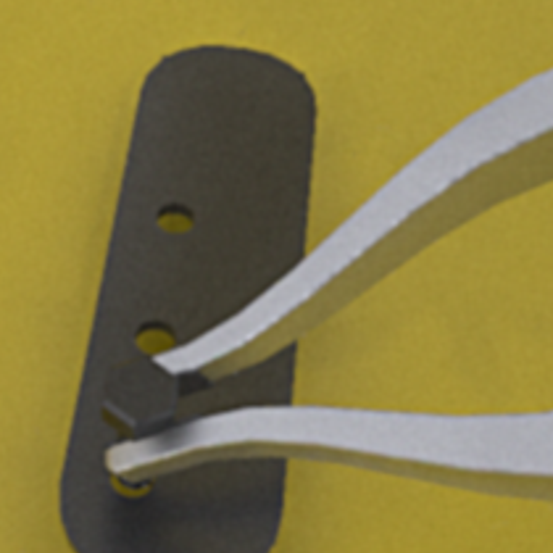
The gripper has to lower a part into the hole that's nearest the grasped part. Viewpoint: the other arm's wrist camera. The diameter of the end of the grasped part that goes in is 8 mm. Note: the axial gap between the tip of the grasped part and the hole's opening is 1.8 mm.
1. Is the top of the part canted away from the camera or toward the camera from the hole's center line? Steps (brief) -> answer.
Bottom at (135, 472)
30 mm back along its center line: (140, 400)
If it were straight, that would be at (140, 394)
The difference has a component of 5.7 px toward the camera
At about 4.99 px/mm, that's 5.7 / 4.99 = 1.1 mm
Its top leans asin(1.1 / 30) = 2° that way, so its bottom points away from the camera
=> toward
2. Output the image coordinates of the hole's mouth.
(132, 476)
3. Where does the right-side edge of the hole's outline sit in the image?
(155, 477)
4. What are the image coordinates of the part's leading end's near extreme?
(134, 489)
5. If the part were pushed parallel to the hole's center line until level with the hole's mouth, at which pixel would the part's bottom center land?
(134, 476)
